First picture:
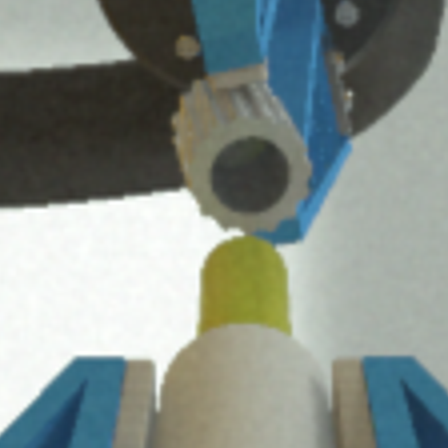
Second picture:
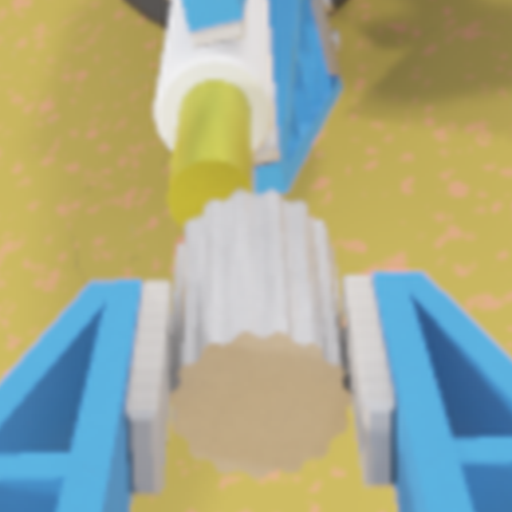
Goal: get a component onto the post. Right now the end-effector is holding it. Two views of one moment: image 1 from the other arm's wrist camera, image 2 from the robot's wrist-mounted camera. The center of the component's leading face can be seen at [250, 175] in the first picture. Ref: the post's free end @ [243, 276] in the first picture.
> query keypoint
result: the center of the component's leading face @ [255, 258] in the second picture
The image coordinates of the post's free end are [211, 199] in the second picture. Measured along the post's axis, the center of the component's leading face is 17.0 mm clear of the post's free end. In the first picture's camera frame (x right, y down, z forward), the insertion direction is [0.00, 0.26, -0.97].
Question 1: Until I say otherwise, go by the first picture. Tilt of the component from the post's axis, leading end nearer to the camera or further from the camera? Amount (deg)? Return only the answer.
1° nearer
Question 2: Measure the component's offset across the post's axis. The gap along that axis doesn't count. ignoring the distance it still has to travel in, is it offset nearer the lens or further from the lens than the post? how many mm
nearer the lens, 4.6 mm
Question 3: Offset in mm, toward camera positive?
4.6 mm
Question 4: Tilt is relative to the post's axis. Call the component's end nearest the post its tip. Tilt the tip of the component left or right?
Left
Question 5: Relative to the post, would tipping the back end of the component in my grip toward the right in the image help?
Yes
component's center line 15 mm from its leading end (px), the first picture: [233, 137]
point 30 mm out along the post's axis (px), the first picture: [243, 175]
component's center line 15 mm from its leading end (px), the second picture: [259, 364]
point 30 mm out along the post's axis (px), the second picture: [204, 350]
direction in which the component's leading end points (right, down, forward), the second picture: [-0.03, -0.40, 0.92]
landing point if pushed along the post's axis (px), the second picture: [253, 183]
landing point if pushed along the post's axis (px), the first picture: [251, 233]
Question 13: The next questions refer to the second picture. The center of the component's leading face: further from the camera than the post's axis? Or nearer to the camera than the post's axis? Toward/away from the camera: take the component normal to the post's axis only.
nearer
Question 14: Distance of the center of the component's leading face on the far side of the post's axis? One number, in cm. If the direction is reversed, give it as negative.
-0.18
